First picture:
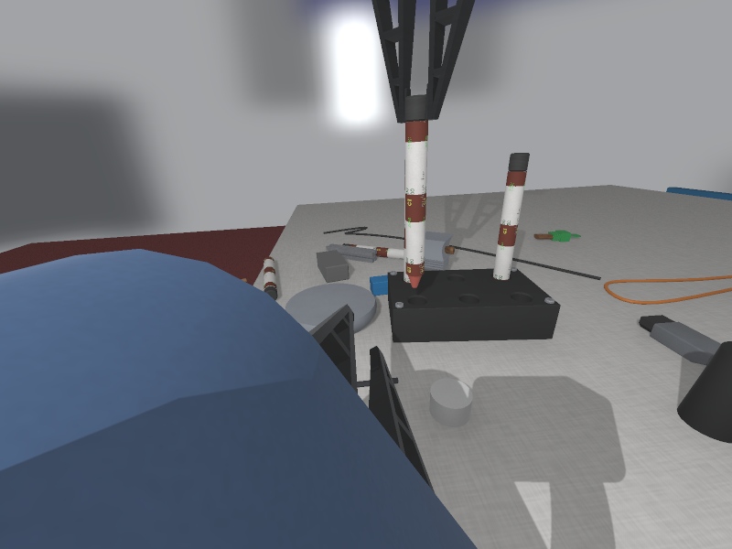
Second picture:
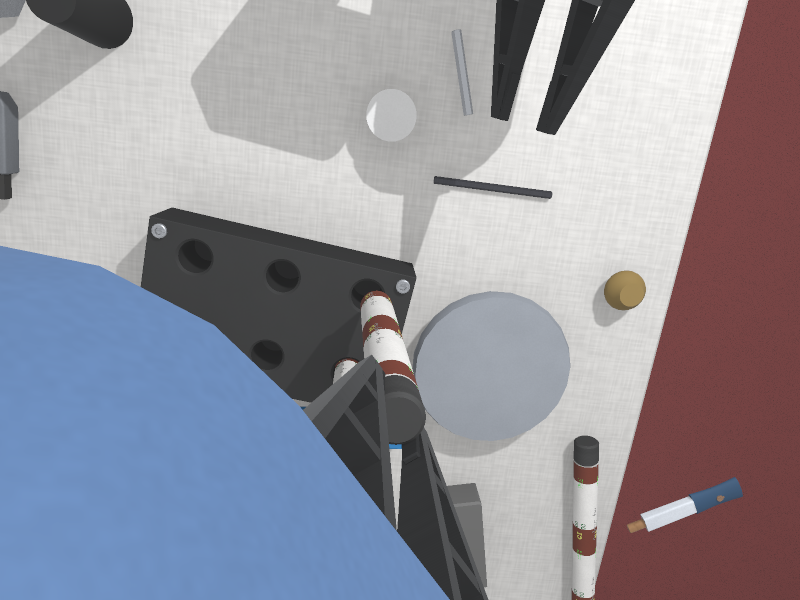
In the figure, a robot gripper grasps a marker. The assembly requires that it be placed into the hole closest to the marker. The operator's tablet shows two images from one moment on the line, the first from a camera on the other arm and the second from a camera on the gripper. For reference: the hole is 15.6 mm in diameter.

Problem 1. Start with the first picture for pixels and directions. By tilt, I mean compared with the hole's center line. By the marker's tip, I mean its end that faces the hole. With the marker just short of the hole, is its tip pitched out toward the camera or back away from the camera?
Back away from the camera
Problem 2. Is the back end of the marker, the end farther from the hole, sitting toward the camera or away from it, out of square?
Toward the camera
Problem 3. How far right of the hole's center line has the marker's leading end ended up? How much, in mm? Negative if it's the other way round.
-2.6
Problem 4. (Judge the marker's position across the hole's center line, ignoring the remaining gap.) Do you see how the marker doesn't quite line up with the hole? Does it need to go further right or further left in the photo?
It needs to go further right.
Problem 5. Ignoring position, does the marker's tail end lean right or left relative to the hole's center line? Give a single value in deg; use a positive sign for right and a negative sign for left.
-0.7
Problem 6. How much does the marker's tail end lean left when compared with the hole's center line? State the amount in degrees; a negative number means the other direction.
0.7
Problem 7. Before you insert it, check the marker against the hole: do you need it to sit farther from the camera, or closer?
Farther
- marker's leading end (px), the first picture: (414, 291)
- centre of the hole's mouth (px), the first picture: (417, 299)
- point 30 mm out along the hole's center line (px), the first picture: (418, 265)
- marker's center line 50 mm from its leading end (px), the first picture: (415, 230)
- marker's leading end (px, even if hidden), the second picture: (374, 297)
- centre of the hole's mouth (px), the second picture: (367, 296)
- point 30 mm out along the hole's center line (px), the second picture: (366, 315)
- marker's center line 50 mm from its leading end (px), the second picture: (380, 326)
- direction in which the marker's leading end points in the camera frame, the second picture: [-0.07, -0.23, 0.97]
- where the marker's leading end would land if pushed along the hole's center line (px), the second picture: (374, 292)
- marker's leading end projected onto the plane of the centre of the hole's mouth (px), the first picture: (414, 301)
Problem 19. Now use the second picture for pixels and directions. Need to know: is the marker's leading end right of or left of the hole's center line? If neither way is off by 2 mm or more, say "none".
right
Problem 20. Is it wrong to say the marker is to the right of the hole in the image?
No
